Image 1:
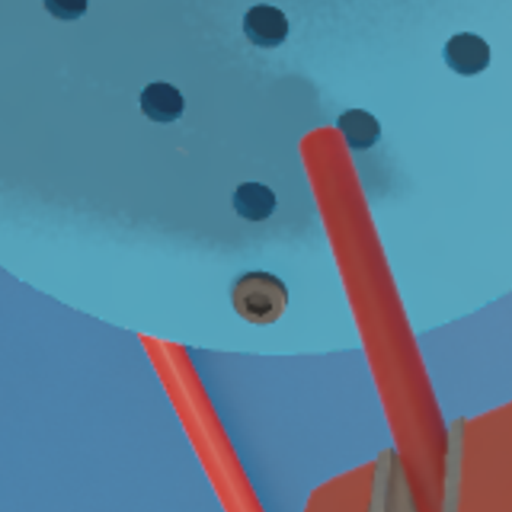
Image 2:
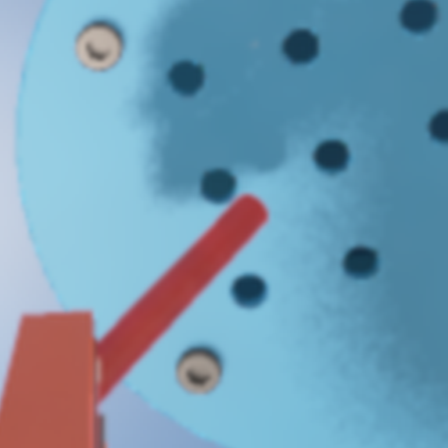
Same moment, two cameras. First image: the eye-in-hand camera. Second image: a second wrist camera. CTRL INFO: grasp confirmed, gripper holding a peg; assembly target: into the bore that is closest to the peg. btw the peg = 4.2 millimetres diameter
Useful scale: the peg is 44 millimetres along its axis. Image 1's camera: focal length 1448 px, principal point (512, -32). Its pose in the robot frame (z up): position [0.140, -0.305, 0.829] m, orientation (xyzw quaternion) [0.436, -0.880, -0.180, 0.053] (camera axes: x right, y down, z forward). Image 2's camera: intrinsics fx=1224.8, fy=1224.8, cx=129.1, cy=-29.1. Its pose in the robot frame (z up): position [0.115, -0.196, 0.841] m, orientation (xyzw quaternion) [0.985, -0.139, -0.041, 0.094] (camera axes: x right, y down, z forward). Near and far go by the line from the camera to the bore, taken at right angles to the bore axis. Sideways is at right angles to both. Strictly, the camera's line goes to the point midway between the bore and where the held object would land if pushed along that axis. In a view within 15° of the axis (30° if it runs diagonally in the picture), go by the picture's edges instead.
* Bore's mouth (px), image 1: (357, 130)

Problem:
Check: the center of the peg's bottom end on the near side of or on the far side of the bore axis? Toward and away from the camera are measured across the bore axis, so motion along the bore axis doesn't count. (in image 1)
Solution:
Near side

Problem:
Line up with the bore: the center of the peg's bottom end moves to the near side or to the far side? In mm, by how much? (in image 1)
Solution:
Far side, 2 mm
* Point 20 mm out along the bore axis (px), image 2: (222, 260)
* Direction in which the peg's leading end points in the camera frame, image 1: [-0.34, -0.68, 0.64]
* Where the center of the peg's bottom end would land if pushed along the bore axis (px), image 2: (249, 182)
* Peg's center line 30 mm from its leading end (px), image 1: (421, 437)
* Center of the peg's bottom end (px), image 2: (252, 210)
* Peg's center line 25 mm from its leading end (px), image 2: (122, 346)

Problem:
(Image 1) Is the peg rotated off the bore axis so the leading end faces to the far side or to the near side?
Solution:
Near side
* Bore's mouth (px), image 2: (218, 186)

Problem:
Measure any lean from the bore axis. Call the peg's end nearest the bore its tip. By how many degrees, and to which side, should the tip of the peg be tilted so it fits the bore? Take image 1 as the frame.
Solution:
31° to the right
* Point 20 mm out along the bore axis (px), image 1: (318, 241)
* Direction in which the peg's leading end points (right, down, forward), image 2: [0.56, -0.37, 0.74]
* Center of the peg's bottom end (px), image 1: (321, 142)
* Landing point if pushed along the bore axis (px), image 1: (337, 101)

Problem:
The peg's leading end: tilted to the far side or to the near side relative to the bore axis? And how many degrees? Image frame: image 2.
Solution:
Near side, 12°

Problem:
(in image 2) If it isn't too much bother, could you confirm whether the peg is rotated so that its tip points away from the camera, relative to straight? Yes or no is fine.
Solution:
No
